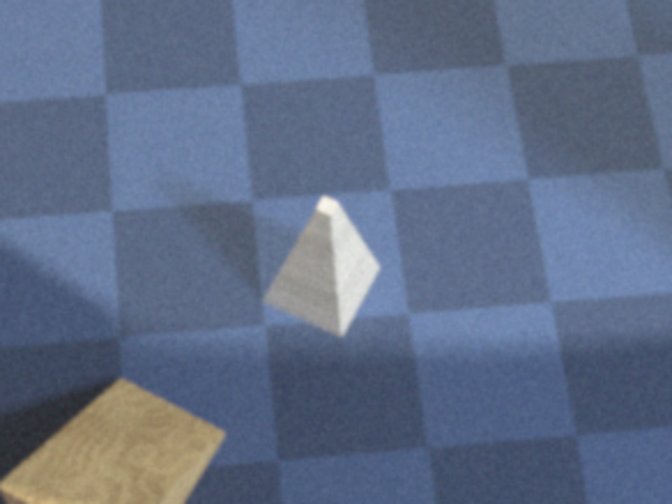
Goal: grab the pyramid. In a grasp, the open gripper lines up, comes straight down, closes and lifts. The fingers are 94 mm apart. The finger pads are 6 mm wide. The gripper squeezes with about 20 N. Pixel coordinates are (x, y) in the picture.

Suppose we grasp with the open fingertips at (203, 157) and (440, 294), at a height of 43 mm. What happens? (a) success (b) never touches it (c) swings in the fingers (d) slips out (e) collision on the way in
a
